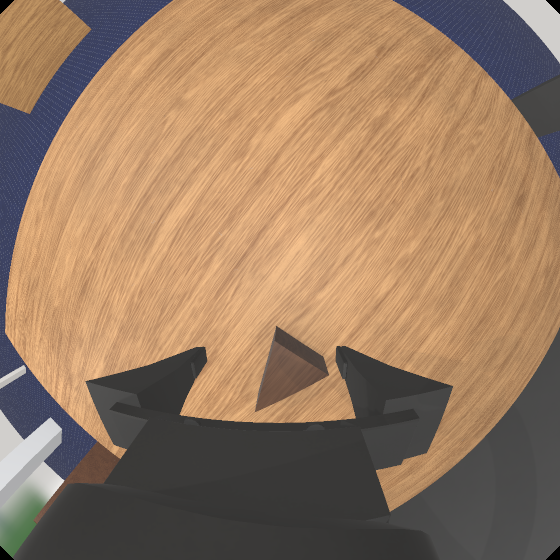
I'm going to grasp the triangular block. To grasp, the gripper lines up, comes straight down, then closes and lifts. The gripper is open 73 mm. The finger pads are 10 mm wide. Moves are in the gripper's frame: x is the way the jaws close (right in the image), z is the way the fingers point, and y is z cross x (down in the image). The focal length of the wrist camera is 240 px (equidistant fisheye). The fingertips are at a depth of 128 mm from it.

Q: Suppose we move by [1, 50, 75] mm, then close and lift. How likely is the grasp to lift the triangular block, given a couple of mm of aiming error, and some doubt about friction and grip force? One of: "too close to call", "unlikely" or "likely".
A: too close to call

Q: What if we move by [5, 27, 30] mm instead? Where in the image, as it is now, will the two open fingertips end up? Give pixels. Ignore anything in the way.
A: [230, 369] and [332, 368]

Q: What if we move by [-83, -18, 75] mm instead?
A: [148, 294] and [220, 294]

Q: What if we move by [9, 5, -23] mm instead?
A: [210, 384] and [360, 382]

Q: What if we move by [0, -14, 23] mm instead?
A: [215, 318] and [329, 317]

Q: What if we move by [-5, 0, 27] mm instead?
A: [211, 336] and [320, 336]

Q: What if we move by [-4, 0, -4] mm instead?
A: [198, 356] and [329, 356]

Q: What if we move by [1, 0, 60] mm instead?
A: [230, 320] and [321, 319]
